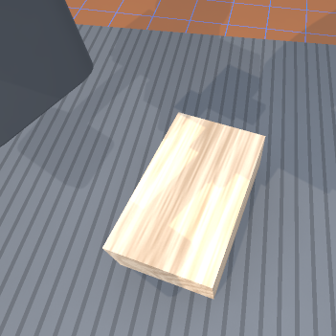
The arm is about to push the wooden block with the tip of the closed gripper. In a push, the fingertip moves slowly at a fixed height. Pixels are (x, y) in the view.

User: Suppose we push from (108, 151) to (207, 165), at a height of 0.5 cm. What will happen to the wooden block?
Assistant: It slides, and turns clockwise by about 30° (seen from above).

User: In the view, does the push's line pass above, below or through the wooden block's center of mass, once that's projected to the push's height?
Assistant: Above it
